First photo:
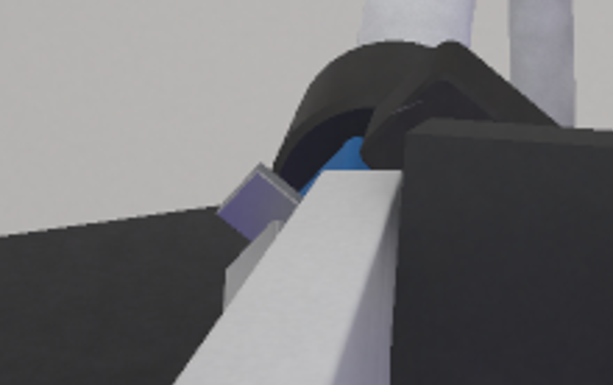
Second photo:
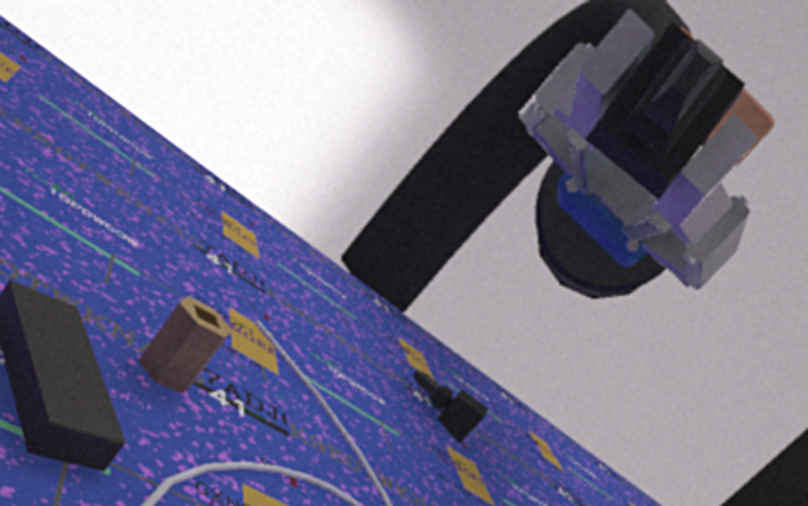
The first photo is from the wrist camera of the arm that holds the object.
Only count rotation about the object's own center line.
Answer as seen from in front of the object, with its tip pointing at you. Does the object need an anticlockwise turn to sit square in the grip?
no
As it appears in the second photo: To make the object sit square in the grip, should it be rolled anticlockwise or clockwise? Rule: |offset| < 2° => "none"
clockwise
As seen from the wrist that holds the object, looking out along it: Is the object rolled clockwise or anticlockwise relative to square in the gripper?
clockwise
